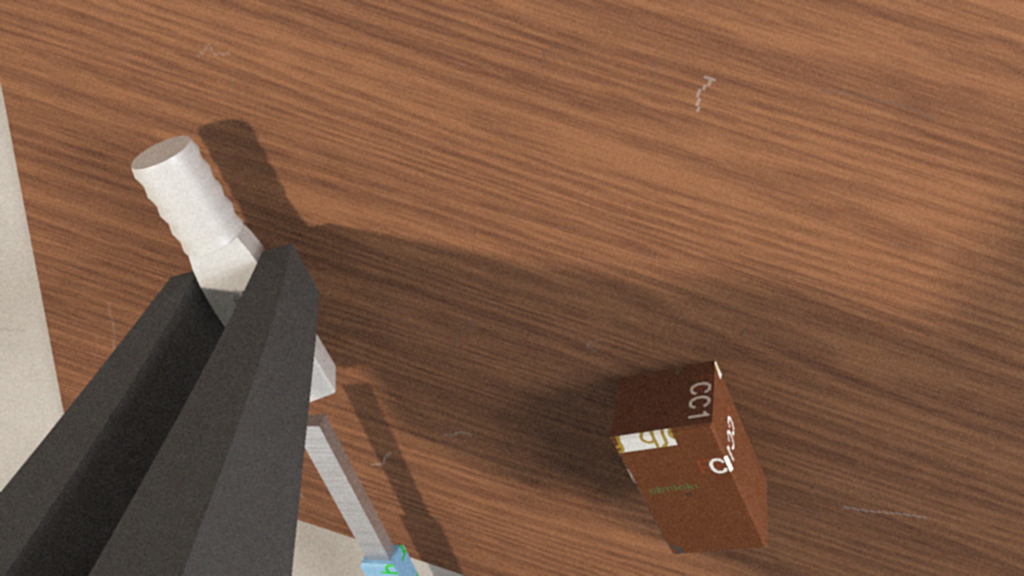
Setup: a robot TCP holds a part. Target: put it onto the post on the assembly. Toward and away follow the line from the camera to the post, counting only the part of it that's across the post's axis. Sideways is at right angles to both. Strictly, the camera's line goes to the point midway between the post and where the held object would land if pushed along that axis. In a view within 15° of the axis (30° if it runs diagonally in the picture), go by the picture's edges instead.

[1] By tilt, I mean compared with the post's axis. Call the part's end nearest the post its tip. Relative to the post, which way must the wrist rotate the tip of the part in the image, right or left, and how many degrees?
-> Left, 3.7 degrees
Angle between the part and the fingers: 90.0°
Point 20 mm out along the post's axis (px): x=274, y=355
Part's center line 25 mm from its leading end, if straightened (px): x=264, y=302

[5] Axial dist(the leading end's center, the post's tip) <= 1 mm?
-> No
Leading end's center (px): x=309, y=388

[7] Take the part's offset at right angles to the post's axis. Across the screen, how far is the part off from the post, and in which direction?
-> 3 mm to the right
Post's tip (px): x=309, y=420
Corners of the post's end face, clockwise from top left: x=300, y=414, x=325, y=414, x=319, y=426, x=293, y=426

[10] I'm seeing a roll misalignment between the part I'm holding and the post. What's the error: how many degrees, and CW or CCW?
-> 23.1° CCW

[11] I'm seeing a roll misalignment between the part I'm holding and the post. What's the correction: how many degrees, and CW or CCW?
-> 23.1° CW
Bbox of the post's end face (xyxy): [293, 414, 325, 426]

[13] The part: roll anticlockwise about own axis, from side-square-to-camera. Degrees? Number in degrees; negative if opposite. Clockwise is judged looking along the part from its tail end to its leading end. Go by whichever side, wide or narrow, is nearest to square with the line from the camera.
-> -20.4

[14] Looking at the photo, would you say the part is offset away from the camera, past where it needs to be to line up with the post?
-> Yes

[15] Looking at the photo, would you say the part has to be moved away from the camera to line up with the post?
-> No

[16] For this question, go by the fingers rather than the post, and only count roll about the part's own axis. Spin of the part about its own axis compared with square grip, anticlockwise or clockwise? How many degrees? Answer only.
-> Anticlockwise, 10.5°
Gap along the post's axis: 7 mm
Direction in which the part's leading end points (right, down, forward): [0.30, 0.76, 0.57]
